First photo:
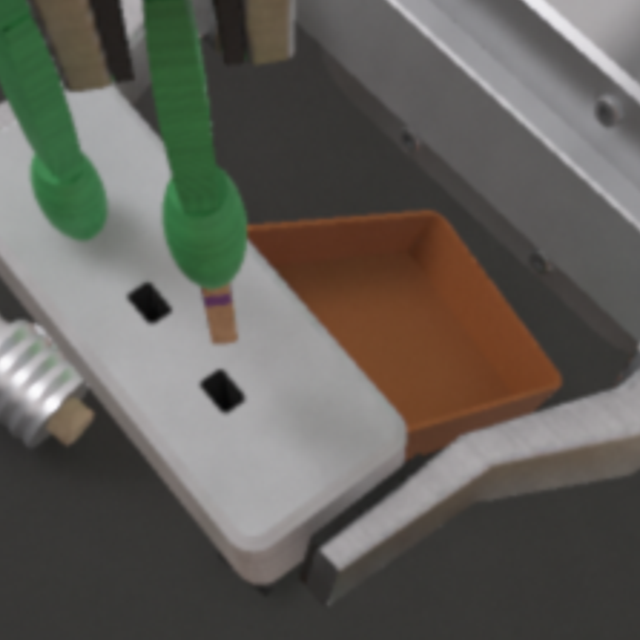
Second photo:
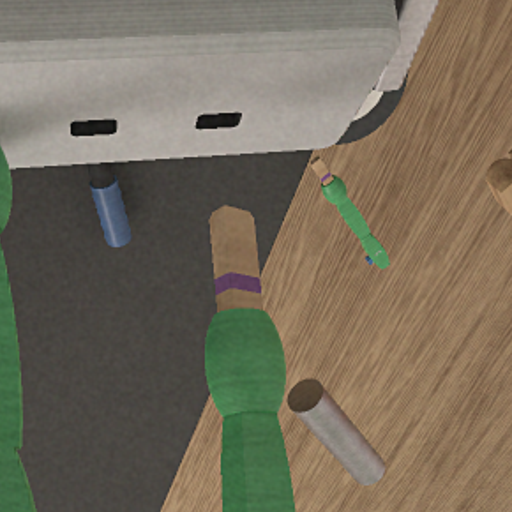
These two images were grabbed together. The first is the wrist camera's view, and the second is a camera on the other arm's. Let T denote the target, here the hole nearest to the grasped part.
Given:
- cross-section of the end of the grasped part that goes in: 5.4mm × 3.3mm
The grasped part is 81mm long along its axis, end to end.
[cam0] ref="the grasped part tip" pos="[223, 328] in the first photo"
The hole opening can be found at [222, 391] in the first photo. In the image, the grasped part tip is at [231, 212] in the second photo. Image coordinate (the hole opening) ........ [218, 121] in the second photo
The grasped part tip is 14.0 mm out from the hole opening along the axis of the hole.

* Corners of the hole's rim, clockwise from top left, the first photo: [196, 383], [221, 366], [248, 399], [224, 416]
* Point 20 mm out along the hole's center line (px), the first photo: [206, 318]
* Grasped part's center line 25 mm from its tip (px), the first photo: [200, 200]
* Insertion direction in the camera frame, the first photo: [-0.02, 0.30, 0.95]
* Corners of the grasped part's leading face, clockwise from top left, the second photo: [211, 213], [224, 204], [251, 212], [237, 220]
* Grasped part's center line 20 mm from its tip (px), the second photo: [245, 360]
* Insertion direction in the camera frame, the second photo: [-0.14, -0.98, 0.11]
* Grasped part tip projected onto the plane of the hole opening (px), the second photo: [216, 112]
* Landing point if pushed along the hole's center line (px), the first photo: [233, 378]

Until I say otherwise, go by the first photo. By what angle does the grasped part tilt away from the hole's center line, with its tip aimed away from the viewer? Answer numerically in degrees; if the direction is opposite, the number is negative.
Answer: -4.0

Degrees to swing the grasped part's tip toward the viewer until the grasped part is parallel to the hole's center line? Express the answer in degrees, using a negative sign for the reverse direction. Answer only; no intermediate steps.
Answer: -4.0

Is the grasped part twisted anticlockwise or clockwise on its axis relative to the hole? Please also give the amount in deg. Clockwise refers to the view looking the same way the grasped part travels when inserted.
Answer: 30.7° clockwise

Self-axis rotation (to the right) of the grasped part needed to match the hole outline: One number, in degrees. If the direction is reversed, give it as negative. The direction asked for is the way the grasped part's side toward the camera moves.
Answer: +30.7

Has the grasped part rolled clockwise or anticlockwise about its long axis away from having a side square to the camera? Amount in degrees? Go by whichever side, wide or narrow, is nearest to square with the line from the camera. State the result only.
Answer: 3.2° clockwise

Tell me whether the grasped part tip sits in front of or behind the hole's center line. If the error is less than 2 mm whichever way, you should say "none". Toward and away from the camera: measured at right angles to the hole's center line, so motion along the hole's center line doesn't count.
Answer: none

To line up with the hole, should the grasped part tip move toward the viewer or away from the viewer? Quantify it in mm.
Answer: 2 mm toward

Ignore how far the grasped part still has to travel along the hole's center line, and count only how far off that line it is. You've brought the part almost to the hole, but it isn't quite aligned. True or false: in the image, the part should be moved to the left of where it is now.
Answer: True

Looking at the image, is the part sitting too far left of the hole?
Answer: No

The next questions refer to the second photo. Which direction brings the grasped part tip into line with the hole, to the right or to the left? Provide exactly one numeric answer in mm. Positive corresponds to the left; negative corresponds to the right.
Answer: 0

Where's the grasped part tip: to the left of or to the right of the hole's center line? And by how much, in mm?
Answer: 0 mm
